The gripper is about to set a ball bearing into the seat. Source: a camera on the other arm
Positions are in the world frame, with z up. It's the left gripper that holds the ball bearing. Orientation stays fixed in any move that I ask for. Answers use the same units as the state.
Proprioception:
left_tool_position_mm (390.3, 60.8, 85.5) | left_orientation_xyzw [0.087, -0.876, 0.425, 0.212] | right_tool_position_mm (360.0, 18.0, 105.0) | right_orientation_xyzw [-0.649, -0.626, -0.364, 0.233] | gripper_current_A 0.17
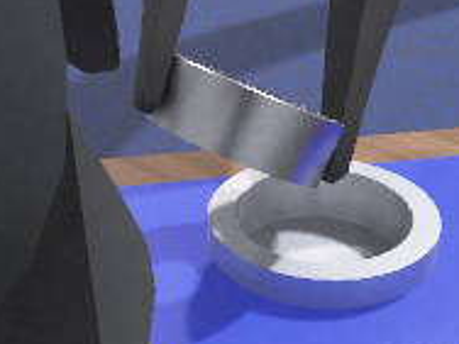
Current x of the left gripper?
390.3 mm
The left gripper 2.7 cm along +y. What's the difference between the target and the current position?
(0.0, 27.0, 0.0)
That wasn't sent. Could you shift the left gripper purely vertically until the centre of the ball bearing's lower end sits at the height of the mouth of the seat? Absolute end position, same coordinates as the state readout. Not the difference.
(390.3, 60.8, 65.9)
